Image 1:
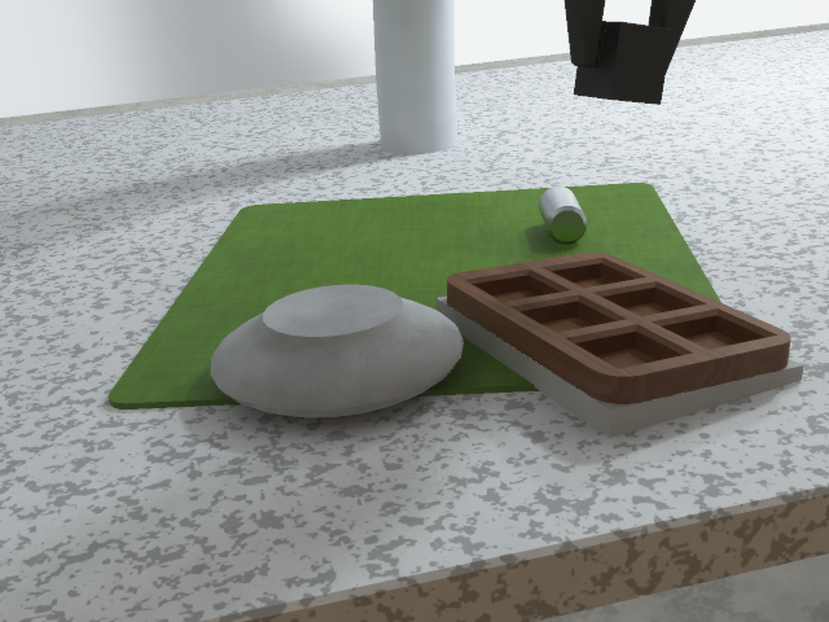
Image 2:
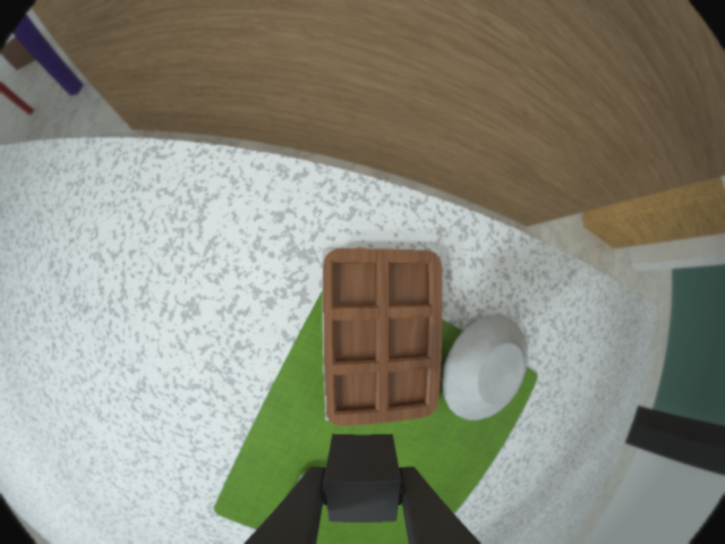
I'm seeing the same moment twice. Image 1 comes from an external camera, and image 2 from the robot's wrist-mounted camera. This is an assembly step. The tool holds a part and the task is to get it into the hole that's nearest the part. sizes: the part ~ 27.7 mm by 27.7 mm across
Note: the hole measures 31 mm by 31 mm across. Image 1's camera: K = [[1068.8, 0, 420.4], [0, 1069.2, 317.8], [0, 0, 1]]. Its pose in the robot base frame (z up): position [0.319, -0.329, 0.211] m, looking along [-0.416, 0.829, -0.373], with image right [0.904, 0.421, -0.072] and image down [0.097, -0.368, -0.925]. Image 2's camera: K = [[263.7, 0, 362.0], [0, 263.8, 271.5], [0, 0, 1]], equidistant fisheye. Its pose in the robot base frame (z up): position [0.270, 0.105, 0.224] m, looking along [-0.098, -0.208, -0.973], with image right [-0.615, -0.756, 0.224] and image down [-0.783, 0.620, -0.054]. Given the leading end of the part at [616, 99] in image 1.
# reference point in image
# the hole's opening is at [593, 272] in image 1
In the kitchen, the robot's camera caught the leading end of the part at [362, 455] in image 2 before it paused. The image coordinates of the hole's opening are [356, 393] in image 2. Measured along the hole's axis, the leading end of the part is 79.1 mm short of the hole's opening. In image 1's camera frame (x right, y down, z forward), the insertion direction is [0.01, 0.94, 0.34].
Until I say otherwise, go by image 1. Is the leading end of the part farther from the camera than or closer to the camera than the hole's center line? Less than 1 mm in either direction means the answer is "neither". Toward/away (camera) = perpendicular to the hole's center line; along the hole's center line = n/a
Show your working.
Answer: Image 1: leading end at [616, 99], hole at [593, 272]
Image 2: leading end at [362, 455], hole at [356, 393]
Let g be the gap along the axis, d the offset away from image 1's camera, and s the offset to the right in image 1
s ≈ 6.0 mm
In image 1 it looks 76.8 mm out along the axis: 0.95 g + 0.3 d = 76.8
In image 2 it looks -7.4 mm across the axis (right is positive): -0.79 d - 0.61 s = -7.4
Solving: g = 79.3 mm, d = 4.7 mm
Final answer: Farther

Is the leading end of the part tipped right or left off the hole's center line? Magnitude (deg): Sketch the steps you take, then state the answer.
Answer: Leading end at [616, 99]
30 mm back along its center line: [626, 30]
If it were straight, that would be at [620, 30]
The difference has a component of 6.3 px right
At about 2.33 px/mm, that's 6.3 / 2.33 = 2.7 mm
Its rear end leans asin(2.7 / 30) = 5° that way, so its leading end points left
Final answer: Left, 5 degrees

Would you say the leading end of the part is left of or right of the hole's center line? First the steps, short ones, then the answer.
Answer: Leading end at [616, 99], hole at [593, 272]
Gap along the axis ≈ 79.1 mm
Pushed straight in, it lands at [606, 269]
Its miss has a component of 13.0 px right
Scale that way ≈ 2.16 px/mm
Offset = 13.0 / 2.16 = 6.0 mm
Final answer: Right

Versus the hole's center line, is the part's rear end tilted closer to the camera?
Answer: No

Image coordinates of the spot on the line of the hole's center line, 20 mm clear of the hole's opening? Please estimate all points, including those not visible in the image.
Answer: [595, 230]

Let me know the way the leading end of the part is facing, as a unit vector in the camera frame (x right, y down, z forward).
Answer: [-0.11, 0.97, 0.23]

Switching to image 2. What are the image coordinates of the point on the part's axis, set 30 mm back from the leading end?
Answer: [362, 499]

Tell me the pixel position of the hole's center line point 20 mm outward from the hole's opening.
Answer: [360, 404]

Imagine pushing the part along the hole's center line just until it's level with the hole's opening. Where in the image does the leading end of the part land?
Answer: [346, 394]

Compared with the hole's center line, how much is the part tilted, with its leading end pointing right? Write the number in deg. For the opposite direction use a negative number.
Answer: 9
